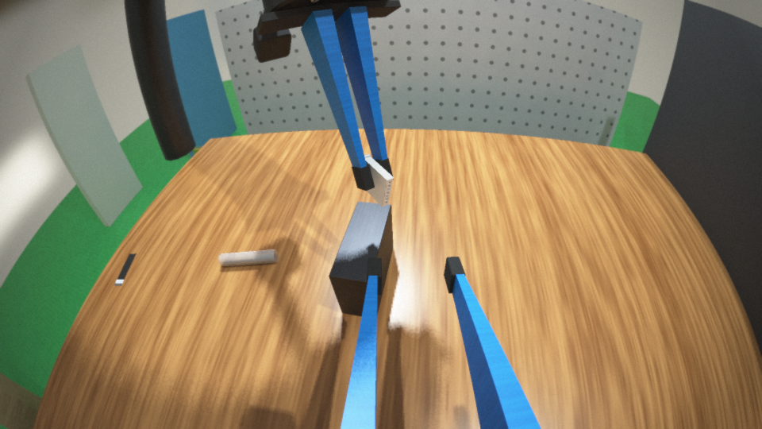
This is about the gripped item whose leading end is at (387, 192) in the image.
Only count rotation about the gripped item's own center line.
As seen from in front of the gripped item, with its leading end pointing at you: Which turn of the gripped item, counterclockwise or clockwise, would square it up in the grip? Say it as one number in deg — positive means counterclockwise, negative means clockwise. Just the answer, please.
5
